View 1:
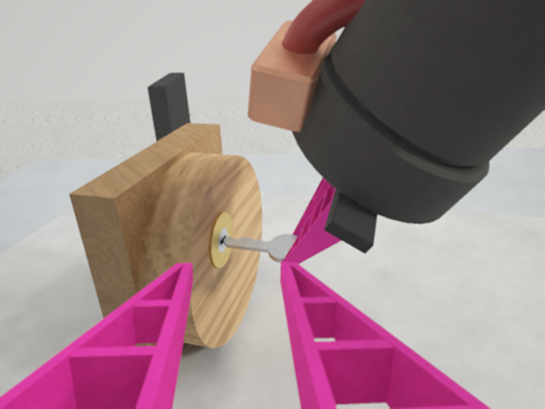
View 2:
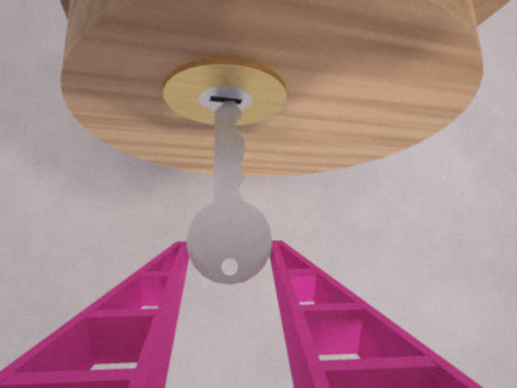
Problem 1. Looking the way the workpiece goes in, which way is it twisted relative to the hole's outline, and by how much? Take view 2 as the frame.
Counterclockwise, 10°
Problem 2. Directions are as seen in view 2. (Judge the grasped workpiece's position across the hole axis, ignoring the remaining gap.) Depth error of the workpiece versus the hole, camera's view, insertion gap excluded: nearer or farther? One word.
farther
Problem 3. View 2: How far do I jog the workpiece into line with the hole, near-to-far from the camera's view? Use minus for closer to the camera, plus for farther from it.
-1.4 mm
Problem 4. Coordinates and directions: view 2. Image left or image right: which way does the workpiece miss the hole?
Image right
